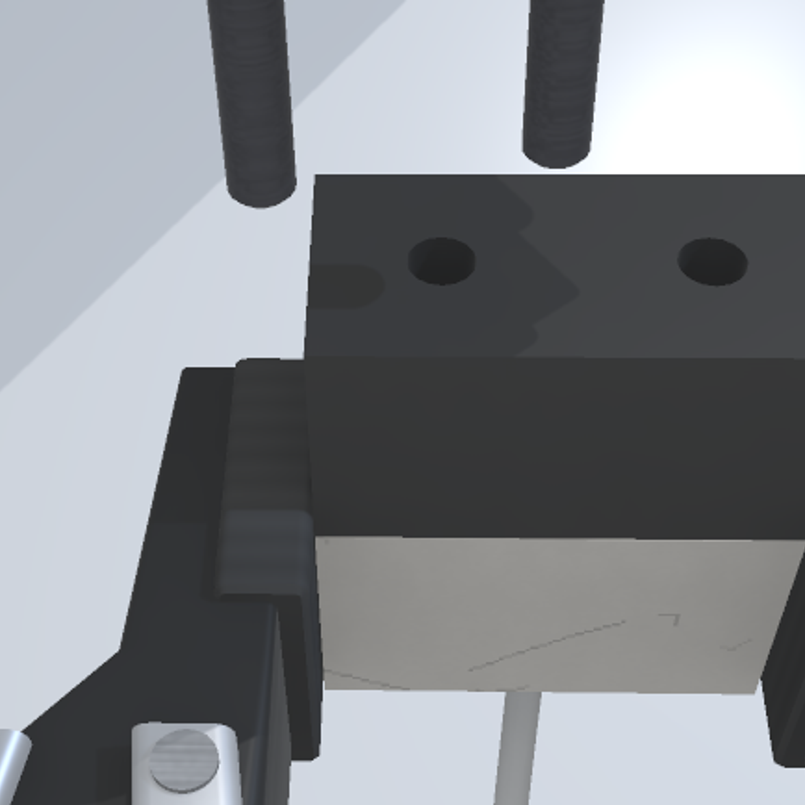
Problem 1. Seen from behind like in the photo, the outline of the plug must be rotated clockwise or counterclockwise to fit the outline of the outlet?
clockwise
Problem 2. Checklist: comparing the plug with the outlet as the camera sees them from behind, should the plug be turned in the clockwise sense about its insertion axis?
Yes
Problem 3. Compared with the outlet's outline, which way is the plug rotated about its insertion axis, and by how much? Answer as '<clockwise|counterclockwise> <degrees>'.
counterclockwise 12
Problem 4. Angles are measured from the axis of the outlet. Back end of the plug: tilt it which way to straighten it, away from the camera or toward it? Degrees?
Toward the camera, 5°
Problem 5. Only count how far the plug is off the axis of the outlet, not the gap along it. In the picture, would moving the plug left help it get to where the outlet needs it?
No
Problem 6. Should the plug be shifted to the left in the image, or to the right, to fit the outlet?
It should be shifted to the right.
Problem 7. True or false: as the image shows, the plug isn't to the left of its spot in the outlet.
False
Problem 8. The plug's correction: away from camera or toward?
Away from the camera.
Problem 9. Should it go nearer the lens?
No
